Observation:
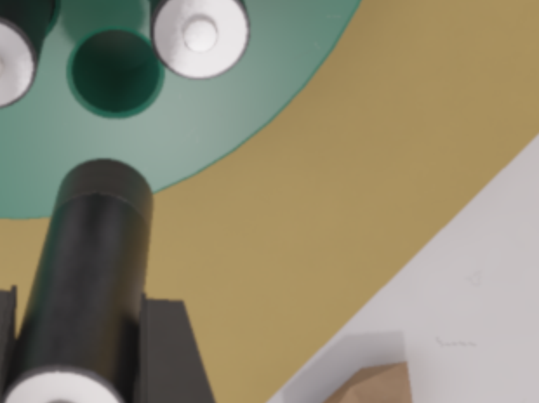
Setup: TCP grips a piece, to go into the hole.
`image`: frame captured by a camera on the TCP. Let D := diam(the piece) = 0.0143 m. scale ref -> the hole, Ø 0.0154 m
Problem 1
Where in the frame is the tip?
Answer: [105, 200]
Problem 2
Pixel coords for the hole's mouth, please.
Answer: [115, 73]
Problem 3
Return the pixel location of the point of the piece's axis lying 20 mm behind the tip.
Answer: [92, 272]
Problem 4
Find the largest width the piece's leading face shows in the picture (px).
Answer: 97
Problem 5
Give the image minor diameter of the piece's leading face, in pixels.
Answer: 84
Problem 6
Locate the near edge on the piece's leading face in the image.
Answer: [108, 157]
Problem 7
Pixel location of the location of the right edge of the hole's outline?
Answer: [159, 77]
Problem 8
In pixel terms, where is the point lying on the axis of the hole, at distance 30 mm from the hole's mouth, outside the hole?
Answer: [110, 148]
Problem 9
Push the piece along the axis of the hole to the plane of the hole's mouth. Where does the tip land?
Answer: [112, 105]
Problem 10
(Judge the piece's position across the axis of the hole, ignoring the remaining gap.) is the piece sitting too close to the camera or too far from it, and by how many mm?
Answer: too far from the camera, 6.0 mm
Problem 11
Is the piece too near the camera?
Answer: No
